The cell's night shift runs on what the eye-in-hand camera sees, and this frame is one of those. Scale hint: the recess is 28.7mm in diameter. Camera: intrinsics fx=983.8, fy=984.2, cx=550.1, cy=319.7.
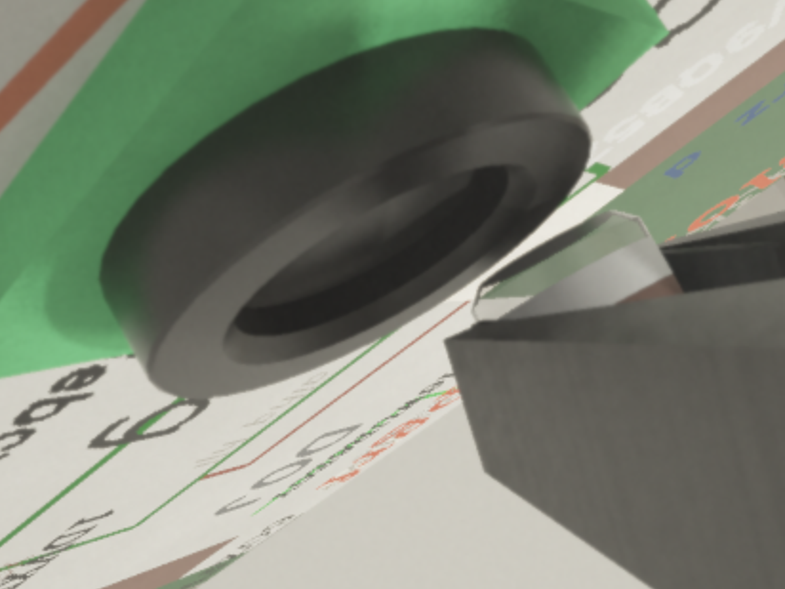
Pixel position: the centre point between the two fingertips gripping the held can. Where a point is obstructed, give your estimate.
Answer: (574, 347)
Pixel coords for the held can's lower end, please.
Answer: (546, 250)
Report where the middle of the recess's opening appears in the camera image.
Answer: (387, 270)
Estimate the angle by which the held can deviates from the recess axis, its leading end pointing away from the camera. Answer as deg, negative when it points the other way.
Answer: -7
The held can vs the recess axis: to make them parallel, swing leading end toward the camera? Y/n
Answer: No
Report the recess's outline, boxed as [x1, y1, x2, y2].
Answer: [243, 178, 519, 353]
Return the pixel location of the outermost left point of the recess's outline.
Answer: (255, 351)
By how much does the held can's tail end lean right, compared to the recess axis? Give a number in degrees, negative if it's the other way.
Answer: -3
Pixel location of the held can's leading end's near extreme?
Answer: (546, 239)
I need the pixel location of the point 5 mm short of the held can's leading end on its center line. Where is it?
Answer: (568, 289)
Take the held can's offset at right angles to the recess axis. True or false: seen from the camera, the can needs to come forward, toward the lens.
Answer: True
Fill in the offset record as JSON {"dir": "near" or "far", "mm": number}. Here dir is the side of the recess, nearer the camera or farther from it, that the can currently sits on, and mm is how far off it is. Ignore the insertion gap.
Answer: {"dir": "far", "mm": 17.3}
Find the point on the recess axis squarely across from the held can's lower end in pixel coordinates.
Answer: (400, 291)
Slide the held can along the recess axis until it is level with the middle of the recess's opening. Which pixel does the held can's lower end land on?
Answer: (535, 232)
